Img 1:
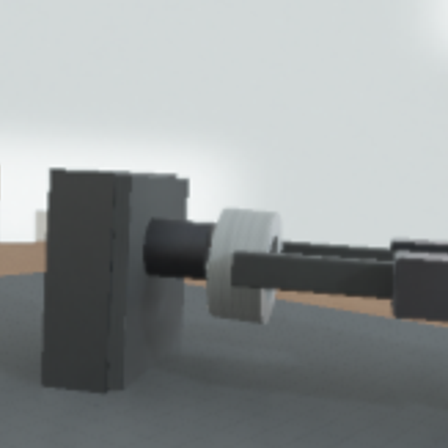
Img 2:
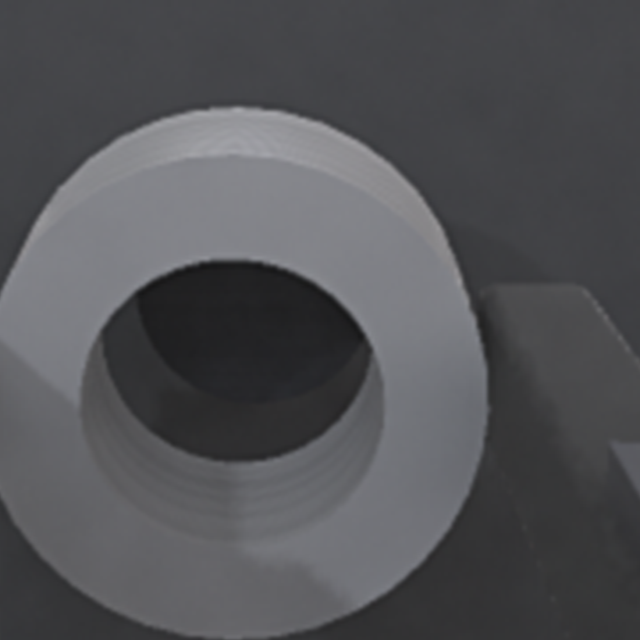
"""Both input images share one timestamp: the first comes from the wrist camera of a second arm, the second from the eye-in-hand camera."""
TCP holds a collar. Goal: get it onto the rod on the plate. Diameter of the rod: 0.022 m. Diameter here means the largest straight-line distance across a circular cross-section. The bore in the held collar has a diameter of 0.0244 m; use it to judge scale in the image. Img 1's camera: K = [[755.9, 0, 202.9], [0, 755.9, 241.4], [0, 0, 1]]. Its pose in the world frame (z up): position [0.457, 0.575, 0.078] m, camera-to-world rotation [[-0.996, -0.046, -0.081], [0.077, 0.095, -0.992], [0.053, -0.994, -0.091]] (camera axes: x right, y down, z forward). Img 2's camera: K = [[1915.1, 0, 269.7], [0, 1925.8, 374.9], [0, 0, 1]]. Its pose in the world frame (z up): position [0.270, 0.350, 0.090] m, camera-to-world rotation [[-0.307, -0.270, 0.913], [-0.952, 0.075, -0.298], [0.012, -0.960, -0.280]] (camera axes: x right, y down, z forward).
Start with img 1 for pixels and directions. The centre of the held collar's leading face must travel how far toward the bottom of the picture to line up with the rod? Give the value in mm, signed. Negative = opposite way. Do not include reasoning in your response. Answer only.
-3.6
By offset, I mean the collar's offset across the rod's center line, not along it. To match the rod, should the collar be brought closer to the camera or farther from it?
Farther
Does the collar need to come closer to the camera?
No.
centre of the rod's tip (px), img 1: [211, 251]
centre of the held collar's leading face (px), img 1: [220, 261]
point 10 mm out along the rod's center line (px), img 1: [238, 253]
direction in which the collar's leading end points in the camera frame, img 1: [-0.97, -0.11, 0.23]
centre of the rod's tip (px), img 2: [256, 287]
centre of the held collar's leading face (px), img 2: [237, 334]
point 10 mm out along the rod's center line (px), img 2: [257, 314]
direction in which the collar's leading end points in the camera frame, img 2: [0.01, -0.32, 0.95]
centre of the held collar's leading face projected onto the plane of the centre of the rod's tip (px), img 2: [237, 324]
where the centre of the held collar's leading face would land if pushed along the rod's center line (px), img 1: [210, 261]
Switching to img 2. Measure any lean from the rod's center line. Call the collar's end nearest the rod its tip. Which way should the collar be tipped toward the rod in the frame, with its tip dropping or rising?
dropping
